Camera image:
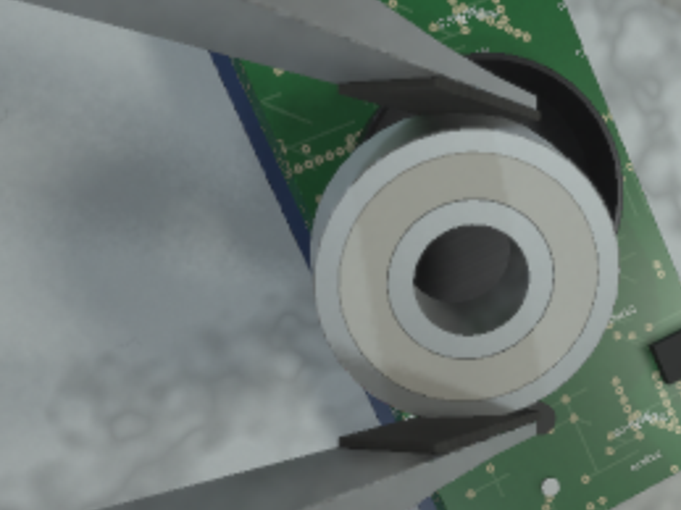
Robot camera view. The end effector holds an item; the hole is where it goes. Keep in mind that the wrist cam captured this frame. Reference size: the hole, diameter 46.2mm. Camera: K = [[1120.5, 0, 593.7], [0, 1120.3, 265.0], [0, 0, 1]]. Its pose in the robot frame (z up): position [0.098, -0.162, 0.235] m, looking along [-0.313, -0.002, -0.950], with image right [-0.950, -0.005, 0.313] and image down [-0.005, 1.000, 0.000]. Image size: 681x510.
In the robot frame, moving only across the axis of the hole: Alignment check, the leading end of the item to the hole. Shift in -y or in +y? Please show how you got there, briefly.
Move right ≈ 10.0 mm, along [-1.00, 0.00, 0.00]
Move down in the image ≈ -11.3 mm, along [0.00, 1.00, 0.00]
y: 10.0 × 0.0 + -11.3 × 1.0 = -11.3 mm
Final answer: -y

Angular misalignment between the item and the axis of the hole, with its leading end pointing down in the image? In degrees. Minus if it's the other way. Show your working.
Leading end at (456, 251)
10 mm back along its center line: (466, 269)
If it were straight, that would be at (469, 250)
The difference has a component of 18.9 px down in the image
At about 6.54 px/mm, that's 18.9 / 6.54 = 2.9 mm
Its rear end leans asin(2.9 / 10) = 17° that way, so its leading end points up in the image
Final answer: -17

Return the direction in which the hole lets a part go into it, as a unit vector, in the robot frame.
[0.00, 0.00, -1.00]

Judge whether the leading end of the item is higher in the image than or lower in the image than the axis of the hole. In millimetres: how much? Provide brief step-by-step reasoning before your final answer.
Leading end at (456, 251), hole at (495, 189)
Gap along the axis ≈ 15.7 mm
Pushed straight in, it lands at (438, 252)
Its miss has a component of 64.1 px down in the image
Scale that way ≈ 5.68 px/mm
Offset = 64.1 / 5.68 = 11.3 mm
Final answer: 11.3 mm lower

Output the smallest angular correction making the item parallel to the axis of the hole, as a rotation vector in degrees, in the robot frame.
[17, -2, 0]

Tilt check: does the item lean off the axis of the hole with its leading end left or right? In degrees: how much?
2° right

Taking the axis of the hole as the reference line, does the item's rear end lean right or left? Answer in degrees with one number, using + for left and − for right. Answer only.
2

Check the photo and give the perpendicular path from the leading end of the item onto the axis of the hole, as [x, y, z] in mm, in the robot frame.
[-10.0, -11.3, 0.0]

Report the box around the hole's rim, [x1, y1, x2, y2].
[363, 58, 617, 318]

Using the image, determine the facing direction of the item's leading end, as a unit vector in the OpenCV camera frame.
[-0.26, -0.29, 0.92]

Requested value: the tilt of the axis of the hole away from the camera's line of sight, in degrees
14
